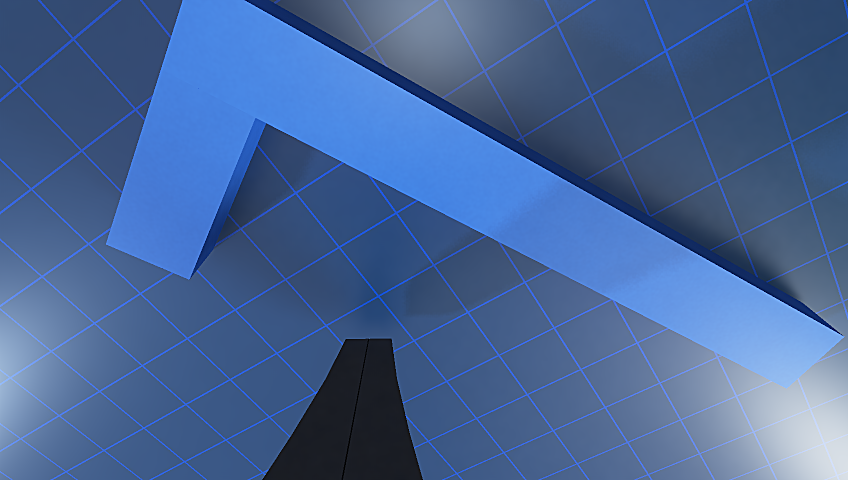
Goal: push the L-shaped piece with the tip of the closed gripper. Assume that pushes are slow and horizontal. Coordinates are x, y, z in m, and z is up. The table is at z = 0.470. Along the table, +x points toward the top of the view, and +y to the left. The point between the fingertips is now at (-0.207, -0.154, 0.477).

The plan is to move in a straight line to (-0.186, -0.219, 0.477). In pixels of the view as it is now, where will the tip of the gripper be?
(726, 257)

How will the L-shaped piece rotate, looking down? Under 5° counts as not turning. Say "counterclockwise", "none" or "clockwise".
counterclockwise

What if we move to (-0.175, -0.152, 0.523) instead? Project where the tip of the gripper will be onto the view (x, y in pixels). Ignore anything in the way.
(278, 405)

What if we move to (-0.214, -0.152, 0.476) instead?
(361, 377)
